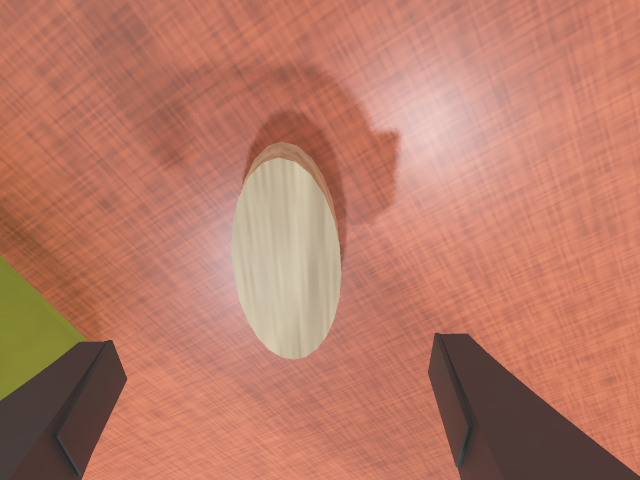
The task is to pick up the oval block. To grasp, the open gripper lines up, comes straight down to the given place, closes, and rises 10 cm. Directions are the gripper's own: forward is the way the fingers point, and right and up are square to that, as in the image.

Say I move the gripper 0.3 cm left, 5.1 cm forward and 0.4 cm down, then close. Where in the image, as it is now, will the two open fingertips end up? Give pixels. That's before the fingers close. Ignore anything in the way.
(171, 259) and (386, 254)

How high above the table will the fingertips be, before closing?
0.3 cm

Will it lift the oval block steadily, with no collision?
Yes

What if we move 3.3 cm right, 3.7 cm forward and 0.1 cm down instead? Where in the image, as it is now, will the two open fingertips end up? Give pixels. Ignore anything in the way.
(267, 273) and (502, 268)
